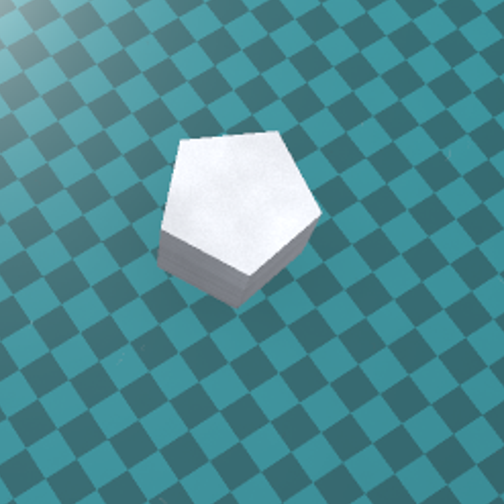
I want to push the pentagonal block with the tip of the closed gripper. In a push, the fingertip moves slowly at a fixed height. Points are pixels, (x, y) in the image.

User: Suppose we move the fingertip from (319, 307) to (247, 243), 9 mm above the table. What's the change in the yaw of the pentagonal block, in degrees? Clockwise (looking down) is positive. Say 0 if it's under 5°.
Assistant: 0
